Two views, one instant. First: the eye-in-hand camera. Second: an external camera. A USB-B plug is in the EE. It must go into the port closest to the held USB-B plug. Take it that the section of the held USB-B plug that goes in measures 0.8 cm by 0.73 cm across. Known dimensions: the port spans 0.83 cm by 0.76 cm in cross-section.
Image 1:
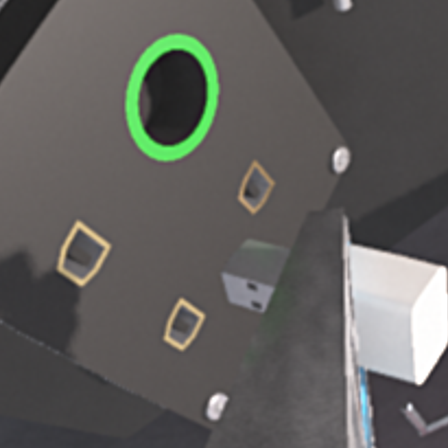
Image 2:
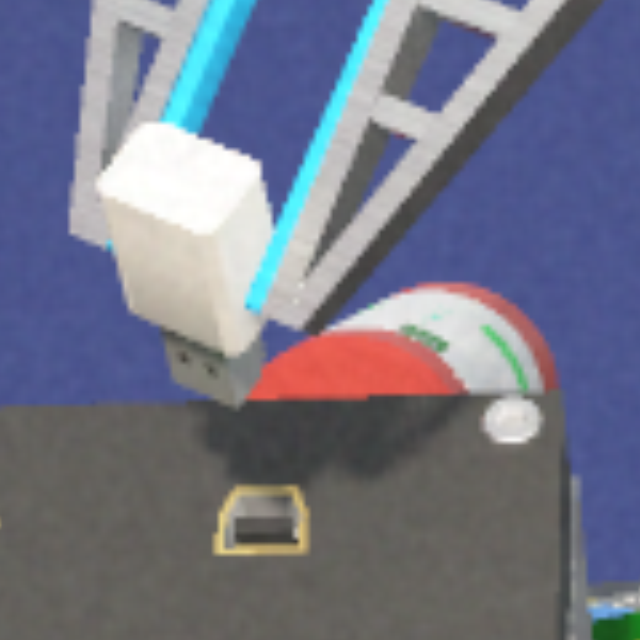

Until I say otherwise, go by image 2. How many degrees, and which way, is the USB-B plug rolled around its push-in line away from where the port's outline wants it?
29° clockwise.
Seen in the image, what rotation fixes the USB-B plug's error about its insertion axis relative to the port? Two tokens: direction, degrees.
anticlockwise 29
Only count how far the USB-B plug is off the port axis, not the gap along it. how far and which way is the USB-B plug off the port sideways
1.1 mm left
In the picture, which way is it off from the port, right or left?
left
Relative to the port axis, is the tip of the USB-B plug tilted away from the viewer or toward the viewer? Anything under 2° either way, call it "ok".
away
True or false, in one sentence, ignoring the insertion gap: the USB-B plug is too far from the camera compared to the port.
False, it is not too far from the camera.
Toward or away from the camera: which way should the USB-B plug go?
Away from the camera
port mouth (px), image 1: (82, 255)
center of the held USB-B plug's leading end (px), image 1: (238, 273)
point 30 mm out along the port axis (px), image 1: (200, 305)
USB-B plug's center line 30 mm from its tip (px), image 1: (416, 322)
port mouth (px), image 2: (263, 520)
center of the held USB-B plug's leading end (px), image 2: (224, 371)
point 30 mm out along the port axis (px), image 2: (230, 346)
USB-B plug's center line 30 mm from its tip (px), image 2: (182, 190)
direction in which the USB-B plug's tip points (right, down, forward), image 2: [0.06, 0.60, 0.79]
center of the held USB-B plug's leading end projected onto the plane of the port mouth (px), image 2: (262, 568)
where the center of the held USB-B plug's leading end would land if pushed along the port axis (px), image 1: (99, 222)
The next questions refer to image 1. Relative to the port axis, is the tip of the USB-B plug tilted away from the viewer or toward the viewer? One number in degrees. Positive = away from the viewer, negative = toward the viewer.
-1
